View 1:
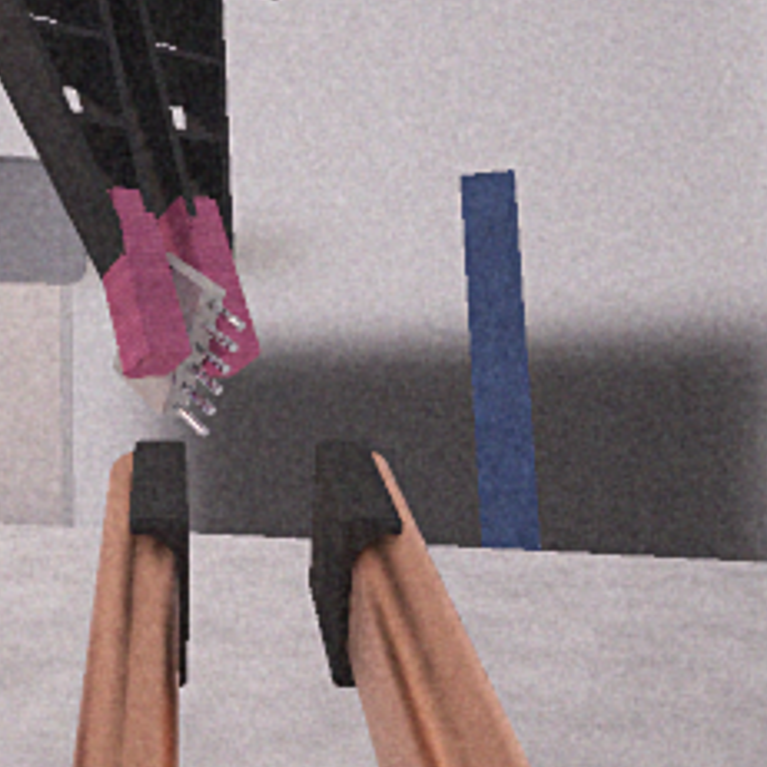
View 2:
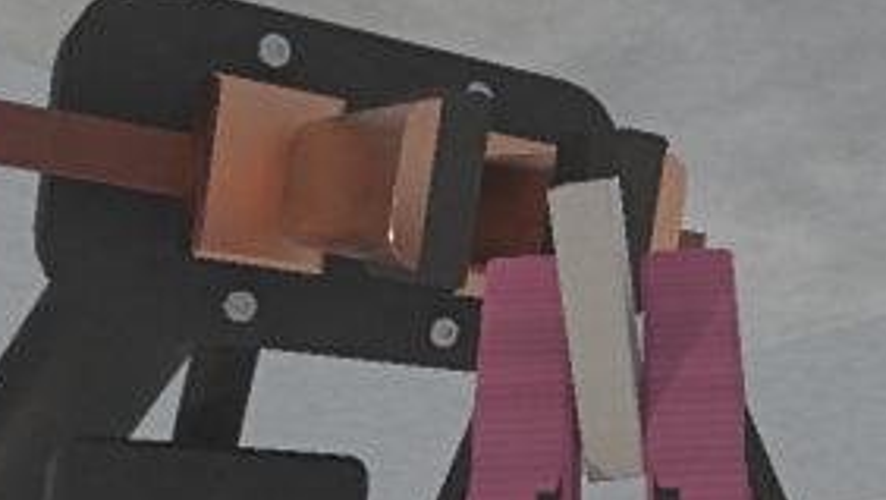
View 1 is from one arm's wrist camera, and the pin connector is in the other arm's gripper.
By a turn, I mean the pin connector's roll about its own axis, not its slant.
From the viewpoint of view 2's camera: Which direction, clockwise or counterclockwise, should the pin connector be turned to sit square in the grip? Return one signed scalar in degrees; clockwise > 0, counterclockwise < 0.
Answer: 5

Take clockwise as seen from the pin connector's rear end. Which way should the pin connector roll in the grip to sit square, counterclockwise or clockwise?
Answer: Clockwise

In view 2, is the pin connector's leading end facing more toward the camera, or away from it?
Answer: Away

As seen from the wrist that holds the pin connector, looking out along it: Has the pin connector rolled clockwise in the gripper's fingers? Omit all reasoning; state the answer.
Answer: No

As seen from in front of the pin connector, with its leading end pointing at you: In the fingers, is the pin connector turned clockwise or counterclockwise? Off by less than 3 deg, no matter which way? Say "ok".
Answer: Clockwise
